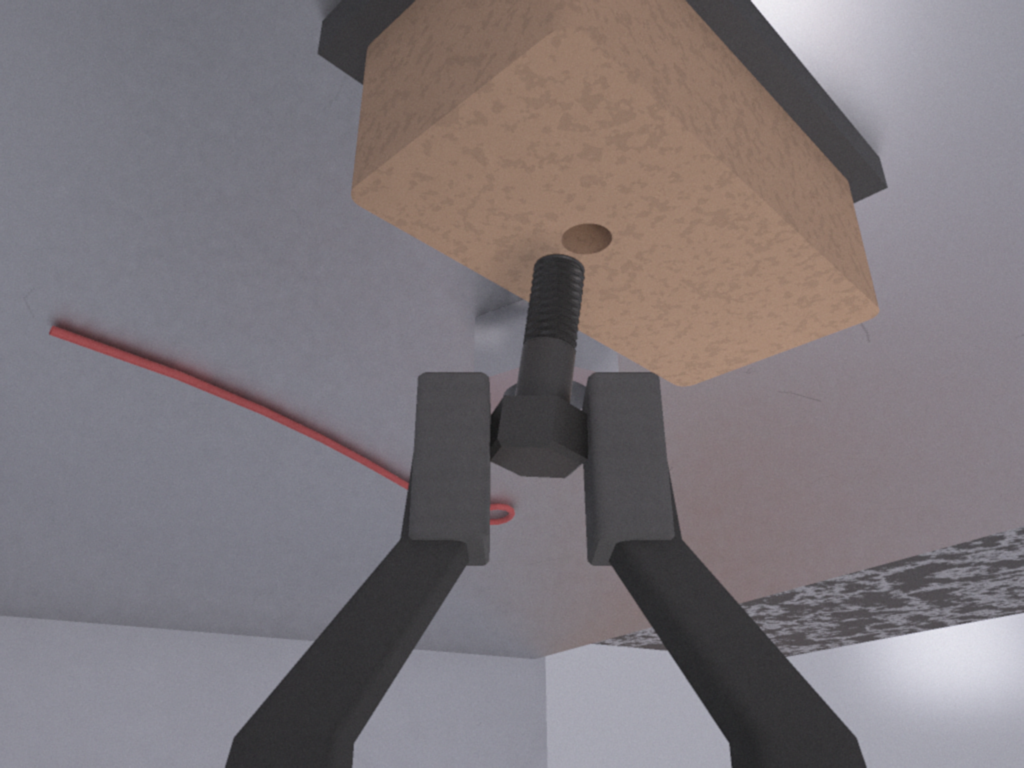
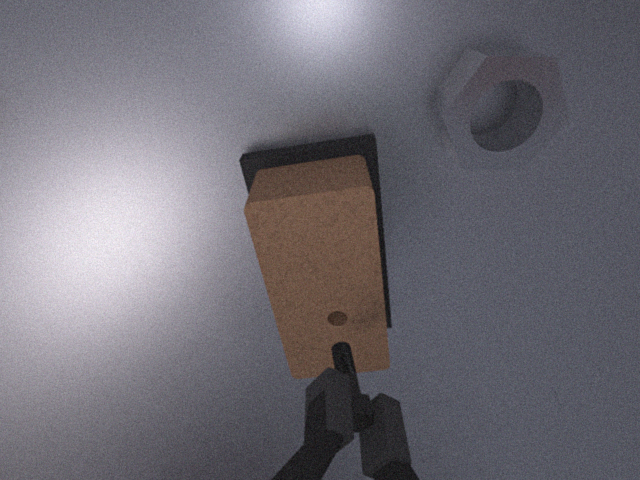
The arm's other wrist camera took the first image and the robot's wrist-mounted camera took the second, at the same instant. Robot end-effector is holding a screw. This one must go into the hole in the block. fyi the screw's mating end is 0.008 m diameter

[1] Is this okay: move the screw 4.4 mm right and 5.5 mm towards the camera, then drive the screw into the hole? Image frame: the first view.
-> No. That move goes the wrong way. Tilt the screw's tail end 8° right, pivoting on its tip. Move the screw 4.4 mm right and 5.5 mm away from the camera. Then slide it straight in.

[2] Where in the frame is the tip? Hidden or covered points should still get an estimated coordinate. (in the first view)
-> [559, 267]

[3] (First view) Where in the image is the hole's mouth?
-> [586, 239]

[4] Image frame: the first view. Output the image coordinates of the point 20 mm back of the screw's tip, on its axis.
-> [544, 385]

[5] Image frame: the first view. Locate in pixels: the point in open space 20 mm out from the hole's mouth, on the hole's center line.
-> [592, 346]

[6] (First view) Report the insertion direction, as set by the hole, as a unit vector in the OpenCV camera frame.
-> [0.00, -0.89, 0.46]

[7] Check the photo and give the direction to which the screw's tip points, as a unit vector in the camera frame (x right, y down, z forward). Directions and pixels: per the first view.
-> [0.14, -0.89, 0.44]

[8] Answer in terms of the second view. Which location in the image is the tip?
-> [340, 347]

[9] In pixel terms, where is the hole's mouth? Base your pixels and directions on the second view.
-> [337, 318]

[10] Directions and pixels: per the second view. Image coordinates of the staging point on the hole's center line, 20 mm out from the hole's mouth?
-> [339, 356]

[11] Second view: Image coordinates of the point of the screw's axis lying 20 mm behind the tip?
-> [349, 392]

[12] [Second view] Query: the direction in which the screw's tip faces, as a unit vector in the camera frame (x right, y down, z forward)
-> [-0.12, -0.58, 0.81]

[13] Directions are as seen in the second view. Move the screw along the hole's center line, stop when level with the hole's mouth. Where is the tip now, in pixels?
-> [339, 331]

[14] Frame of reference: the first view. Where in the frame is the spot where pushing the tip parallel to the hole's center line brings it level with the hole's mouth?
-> [558, 219]
